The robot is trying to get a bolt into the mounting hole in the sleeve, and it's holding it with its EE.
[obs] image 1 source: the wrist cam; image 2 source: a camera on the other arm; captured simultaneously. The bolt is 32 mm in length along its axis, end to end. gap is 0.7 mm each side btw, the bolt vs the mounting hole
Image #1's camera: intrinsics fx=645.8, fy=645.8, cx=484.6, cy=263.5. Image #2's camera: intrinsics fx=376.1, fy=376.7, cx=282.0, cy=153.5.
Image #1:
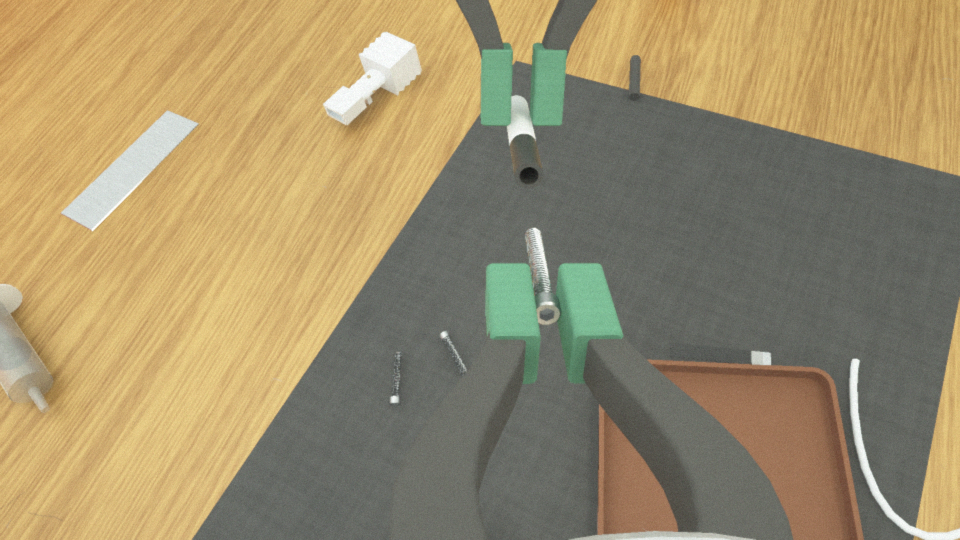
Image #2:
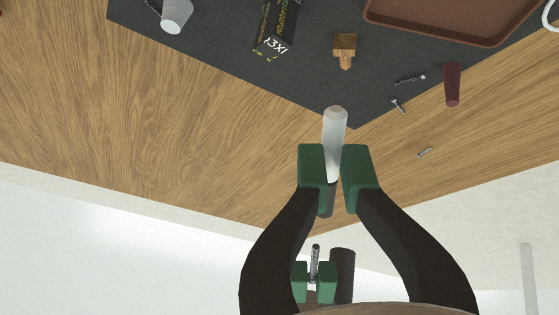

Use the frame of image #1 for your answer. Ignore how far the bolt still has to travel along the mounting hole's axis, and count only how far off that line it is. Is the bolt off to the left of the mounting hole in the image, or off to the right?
It's off to the left.

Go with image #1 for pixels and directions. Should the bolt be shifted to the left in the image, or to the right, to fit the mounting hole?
It should be shifted to the right.

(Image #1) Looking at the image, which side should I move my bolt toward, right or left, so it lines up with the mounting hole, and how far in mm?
Right, 2 mm

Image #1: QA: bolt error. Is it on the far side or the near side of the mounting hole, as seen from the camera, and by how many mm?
Far side, 1 mm

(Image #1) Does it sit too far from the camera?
Yes.
